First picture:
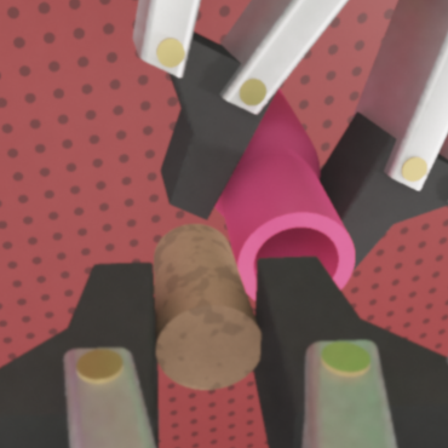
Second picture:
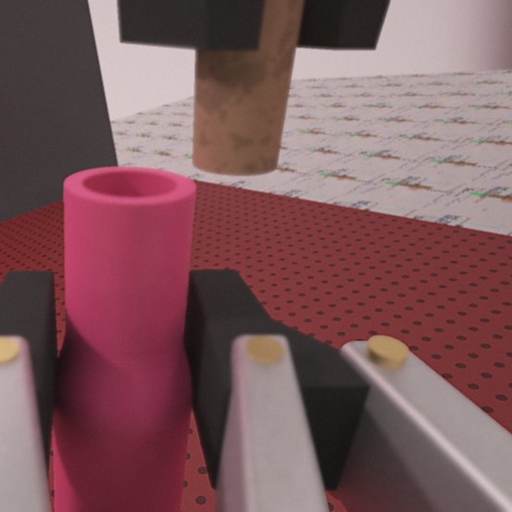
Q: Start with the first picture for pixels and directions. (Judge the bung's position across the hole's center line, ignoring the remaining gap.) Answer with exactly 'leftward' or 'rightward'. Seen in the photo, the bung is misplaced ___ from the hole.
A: leftward
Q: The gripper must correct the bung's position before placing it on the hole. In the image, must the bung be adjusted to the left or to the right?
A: To the right
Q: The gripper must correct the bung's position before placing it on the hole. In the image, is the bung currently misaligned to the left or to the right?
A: To the left
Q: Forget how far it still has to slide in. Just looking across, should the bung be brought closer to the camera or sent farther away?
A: farther away
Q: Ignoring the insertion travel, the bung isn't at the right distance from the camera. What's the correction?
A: Move it farther from the camera.
